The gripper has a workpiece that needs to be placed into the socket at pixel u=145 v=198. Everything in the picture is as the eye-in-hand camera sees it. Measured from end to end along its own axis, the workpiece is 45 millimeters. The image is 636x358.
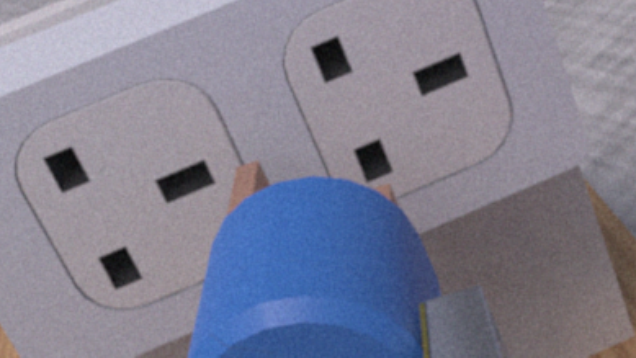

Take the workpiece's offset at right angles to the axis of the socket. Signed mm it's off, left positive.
-31 mm

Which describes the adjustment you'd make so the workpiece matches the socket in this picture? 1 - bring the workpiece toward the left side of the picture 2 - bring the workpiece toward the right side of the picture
1

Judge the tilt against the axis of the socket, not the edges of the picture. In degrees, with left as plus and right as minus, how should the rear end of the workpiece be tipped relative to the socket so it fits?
-10°

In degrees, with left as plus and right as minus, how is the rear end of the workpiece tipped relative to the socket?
+10°

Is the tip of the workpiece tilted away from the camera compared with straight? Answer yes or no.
no

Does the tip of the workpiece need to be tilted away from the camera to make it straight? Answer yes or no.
yes

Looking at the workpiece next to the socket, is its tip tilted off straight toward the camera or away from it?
Its tip is tilted off toward the camera.

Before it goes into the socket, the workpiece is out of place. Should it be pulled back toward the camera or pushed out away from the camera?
Pulled back

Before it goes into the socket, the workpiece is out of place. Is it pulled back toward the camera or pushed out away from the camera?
Pushed out
